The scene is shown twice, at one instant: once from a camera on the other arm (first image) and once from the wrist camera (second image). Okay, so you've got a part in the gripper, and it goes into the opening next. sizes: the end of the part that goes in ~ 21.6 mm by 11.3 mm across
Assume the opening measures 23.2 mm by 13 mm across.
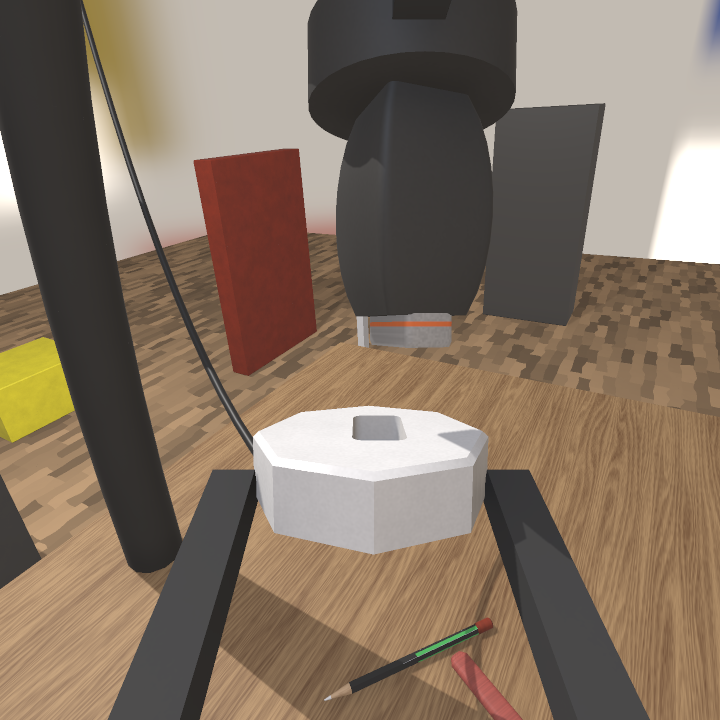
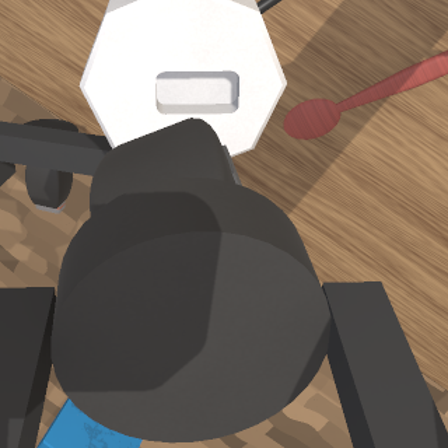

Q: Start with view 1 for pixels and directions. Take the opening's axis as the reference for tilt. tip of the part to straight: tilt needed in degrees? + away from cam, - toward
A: +4°
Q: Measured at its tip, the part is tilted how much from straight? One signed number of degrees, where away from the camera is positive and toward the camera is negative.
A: -4°
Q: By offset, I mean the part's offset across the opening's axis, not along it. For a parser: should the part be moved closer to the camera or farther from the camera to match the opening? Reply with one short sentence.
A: It should be moved farther from the camera.
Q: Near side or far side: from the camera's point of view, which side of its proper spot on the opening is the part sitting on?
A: Near side
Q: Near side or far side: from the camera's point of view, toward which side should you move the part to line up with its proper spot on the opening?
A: Far side
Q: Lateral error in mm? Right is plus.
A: 7.0 mm
